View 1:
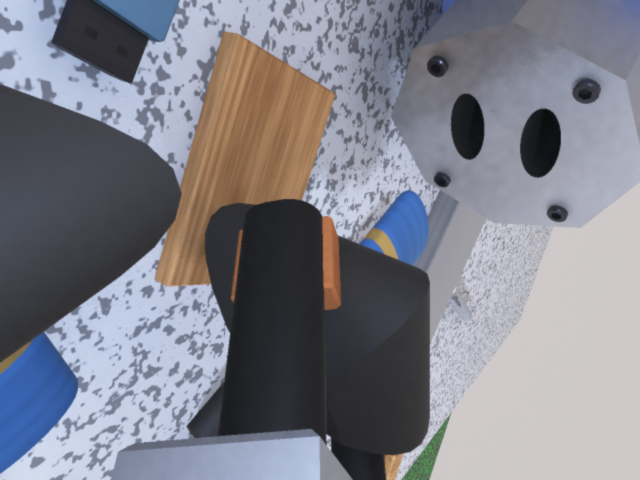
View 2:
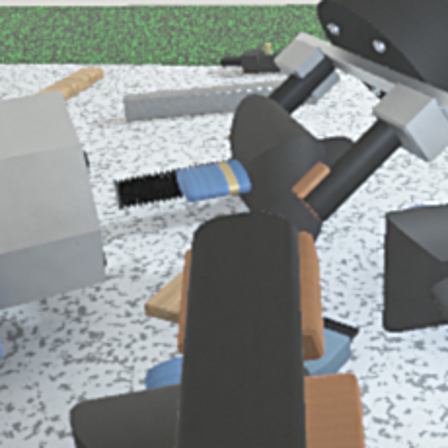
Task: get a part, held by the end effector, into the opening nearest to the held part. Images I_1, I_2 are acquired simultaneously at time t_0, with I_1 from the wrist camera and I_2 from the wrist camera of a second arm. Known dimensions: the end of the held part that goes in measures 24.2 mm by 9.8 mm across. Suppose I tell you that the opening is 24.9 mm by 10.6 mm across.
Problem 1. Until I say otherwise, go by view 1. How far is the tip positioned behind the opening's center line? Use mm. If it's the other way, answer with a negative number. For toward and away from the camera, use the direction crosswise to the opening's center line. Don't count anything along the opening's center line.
-1
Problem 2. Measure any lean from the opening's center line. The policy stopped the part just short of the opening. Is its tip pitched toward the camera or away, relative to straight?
Its tip is pitched away from the camera.
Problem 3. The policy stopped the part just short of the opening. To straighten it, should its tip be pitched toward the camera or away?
Its tip should be pitched toward the camera.
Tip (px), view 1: [412, 223]
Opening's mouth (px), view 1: [467, 128]
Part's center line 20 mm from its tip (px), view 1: [372, 276]
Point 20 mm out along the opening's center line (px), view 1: [436, 173]
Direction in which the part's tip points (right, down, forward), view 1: [0.58, -0.65, 0.49]
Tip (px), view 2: [183, 186]
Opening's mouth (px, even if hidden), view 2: [84, 215]
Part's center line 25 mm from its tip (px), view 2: [244, 174]
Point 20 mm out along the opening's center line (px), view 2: [137, 203]
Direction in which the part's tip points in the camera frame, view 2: [-0.94, 0.19, -0.28]
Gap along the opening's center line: 39 mm
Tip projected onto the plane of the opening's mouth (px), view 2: [83, 209]
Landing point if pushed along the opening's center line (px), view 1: [475, 130]
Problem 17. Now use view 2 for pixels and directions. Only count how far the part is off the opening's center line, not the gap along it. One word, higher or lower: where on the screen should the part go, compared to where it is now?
lower
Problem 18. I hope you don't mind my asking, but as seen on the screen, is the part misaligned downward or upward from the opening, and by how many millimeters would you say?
Upward, 2 mm
